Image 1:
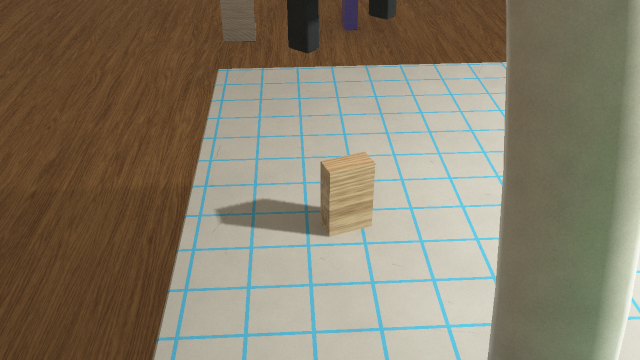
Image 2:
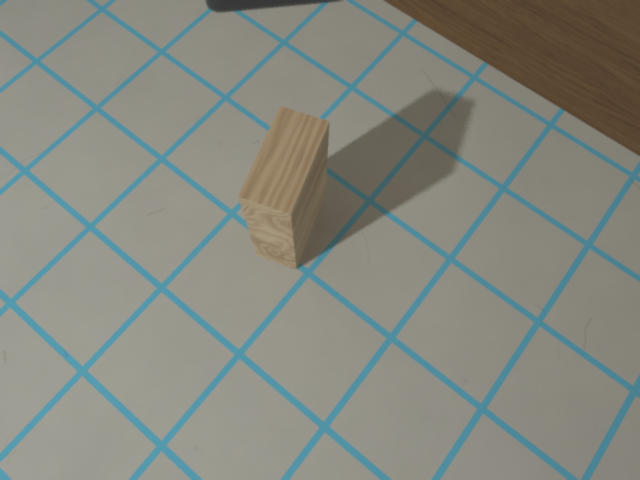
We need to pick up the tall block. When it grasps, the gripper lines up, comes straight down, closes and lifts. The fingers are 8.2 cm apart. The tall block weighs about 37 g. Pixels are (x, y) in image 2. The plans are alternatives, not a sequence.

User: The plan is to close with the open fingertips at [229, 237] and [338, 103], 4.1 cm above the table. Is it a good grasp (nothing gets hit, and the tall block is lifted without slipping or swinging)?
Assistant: Yes.

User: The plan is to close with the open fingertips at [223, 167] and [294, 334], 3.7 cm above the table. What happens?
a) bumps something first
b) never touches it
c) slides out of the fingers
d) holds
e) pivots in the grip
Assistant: c

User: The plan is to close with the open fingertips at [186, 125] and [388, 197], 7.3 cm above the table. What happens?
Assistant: The fingers miss it, and close on air.
